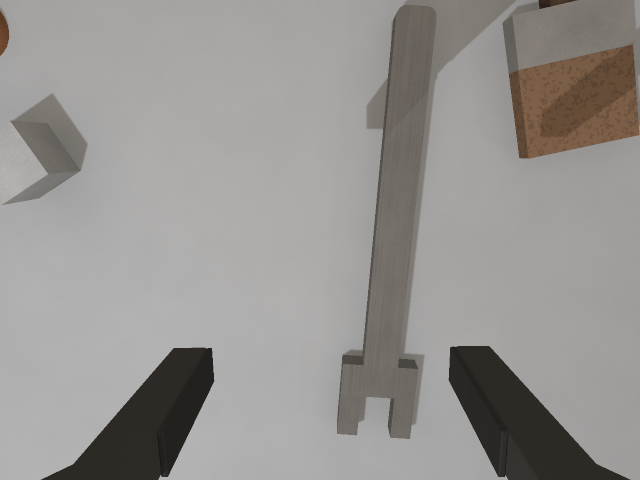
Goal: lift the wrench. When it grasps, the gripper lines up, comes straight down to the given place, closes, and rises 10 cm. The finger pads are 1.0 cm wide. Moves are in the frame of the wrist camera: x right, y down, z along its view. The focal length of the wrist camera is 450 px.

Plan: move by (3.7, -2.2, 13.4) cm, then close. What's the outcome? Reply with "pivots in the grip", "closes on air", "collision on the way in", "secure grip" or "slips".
secure grip

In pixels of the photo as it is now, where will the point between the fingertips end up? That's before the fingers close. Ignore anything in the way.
(389, 260)

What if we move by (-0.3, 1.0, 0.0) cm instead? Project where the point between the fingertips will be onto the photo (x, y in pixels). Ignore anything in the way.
(320, 400)

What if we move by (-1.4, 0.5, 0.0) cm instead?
(276, 381)

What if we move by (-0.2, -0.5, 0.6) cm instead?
(324, 339)

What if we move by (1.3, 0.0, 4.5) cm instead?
(362, 330)

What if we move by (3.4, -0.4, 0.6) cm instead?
(450, 343)

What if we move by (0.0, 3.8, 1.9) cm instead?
(329, 471)

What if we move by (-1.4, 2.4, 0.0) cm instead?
(276, 454)

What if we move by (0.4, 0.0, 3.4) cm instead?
(339, 336)
